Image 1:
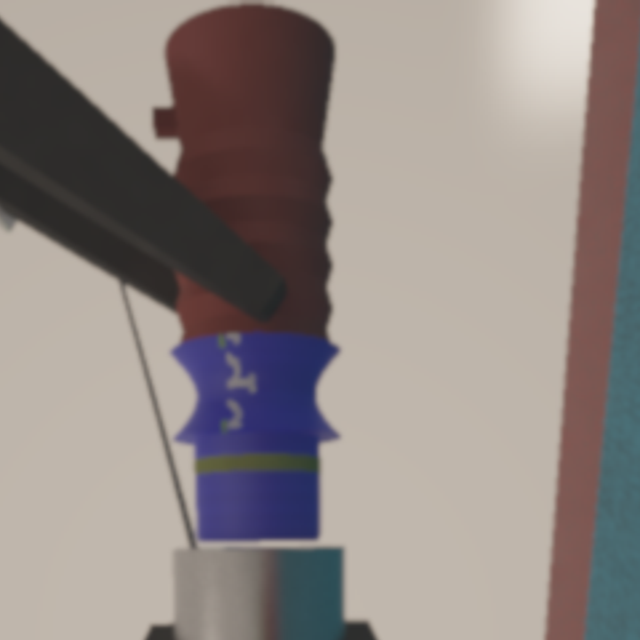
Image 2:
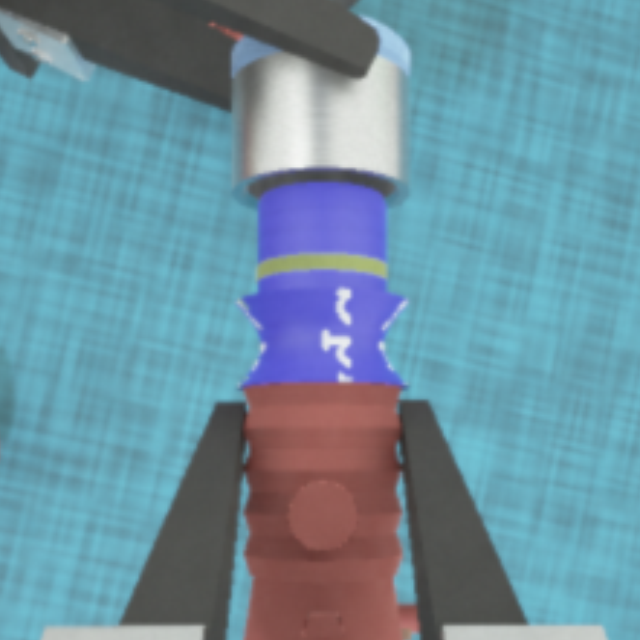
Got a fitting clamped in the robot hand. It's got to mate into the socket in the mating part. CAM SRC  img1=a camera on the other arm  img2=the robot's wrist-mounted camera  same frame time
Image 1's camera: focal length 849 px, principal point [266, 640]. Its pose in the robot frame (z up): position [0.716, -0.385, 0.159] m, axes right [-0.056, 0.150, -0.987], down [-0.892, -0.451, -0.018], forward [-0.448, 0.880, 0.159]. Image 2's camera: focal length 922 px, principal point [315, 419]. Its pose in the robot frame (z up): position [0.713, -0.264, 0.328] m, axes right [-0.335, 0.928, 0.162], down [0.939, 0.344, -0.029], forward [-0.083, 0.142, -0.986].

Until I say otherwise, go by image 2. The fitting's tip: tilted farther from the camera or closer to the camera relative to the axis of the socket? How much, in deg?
0°
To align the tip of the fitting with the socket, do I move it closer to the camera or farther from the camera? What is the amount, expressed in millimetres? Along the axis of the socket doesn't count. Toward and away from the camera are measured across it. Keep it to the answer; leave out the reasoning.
0.1 mm closer
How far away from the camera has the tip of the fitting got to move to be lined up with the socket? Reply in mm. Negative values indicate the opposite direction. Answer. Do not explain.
-0.1
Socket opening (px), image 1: [258, 547]
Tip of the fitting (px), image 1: [258, 541]
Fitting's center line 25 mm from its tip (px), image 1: [256, 386]
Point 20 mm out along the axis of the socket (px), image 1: [256, 424]
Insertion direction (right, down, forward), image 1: [0.02, 0.99, 0.12]
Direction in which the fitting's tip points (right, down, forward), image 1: [0.02, 0.99, 0.12]
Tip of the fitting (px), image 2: [321, 200]
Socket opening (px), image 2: [321, 195]
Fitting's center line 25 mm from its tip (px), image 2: [322, 355]
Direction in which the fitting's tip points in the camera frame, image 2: [0.00, -1.00, 0.04]
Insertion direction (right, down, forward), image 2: [0.00, -1.00, 0.05]
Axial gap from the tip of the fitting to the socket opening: 0.9 mm
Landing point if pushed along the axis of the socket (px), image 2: [321, 195]
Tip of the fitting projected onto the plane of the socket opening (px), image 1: [258, 547]
